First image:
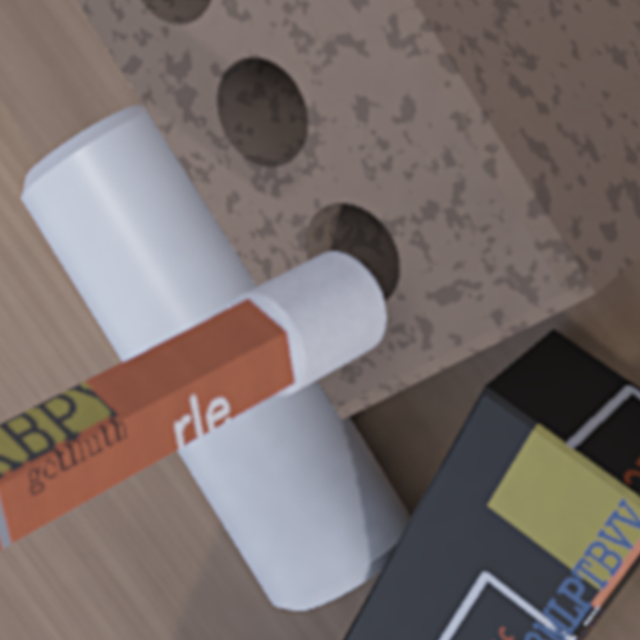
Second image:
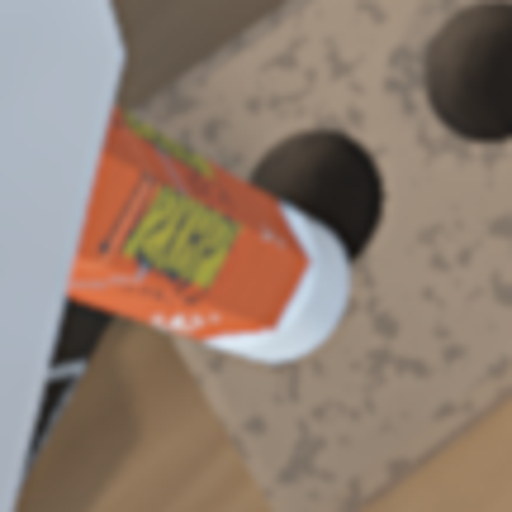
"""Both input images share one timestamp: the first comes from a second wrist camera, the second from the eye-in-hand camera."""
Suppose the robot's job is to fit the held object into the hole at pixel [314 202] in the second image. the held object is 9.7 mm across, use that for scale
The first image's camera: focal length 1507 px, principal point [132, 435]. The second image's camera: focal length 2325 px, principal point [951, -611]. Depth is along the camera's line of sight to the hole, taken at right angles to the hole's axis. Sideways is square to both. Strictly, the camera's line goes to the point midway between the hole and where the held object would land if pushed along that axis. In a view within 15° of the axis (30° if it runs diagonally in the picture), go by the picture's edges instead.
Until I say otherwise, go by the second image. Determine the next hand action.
Swing the held object's tail end 8° down in the image, pivoting on its leading end. Shift the held object 6.0 mm up in the image. Then slide it straight in.
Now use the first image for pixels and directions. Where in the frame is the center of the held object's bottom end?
[352, 298]
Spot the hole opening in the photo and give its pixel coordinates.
[351, 256]
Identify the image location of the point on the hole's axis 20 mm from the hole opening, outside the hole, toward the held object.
[228, 337]
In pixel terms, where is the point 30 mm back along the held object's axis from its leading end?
[104, 431]
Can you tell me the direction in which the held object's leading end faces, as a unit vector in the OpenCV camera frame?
[0.75, -0.41, 0.53]
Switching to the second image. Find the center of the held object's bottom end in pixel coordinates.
[285, 290]
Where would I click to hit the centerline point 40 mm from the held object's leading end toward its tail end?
[118, 214]
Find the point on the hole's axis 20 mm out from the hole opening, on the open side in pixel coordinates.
[247, 205]
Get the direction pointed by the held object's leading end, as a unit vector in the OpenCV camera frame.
[-0.01, 0.45, 0.89]
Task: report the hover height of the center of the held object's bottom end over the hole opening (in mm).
9.0 mm
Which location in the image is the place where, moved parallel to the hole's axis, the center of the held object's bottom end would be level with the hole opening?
[313, 284]
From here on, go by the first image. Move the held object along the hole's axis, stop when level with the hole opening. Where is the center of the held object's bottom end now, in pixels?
[404, 262]
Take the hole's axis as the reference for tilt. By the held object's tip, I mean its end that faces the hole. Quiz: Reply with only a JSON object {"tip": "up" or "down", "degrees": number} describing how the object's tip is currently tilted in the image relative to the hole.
{"tip": "down", "degrees": 5}
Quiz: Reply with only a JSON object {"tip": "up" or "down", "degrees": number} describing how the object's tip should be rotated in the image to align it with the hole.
{"tip": "up", "degrees": 5}
